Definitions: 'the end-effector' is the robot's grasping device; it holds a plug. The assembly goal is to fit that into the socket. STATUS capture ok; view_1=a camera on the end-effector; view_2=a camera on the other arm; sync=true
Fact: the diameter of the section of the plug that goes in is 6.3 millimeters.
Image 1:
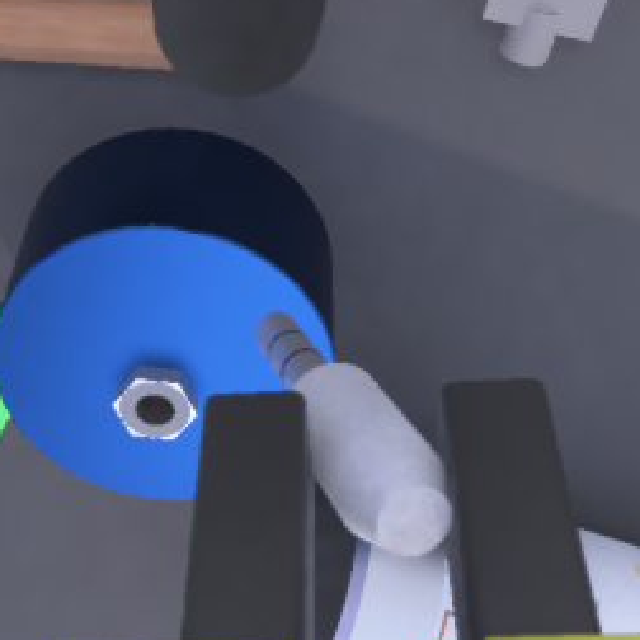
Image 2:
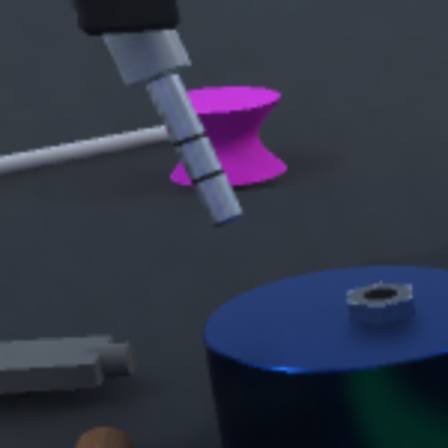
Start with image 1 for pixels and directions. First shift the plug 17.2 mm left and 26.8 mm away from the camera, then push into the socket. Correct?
Not yet. Tilt the plug's rear end 13 degrees left and 18 degrees away from the camera, pivoting on its leading end. Then make that move, and guide it straight in.
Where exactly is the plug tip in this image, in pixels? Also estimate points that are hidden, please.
(274, 330)
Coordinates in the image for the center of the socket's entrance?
(154, 410)
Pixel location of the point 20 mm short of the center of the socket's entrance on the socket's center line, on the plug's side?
(142, 493)
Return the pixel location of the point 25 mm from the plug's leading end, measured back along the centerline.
(321, 394)
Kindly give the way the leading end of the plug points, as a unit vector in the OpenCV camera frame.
[-0.22, -0.38, 0.90]
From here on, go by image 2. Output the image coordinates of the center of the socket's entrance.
(380, 294)
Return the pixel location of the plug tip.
(229, 222)
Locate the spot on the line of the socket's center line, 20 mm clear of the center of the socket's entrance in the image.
(368, 193)
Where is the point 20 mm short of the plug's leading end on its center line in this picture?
(183, 125)
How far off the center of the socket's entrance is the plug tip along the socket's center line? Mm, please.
11.4 mm
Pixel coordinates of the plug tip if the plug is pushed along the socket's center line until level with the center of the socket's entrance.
(238, 278)
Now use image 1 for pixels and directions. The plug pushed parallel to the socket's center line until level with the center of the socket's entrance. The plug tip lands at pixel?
(276, 286)
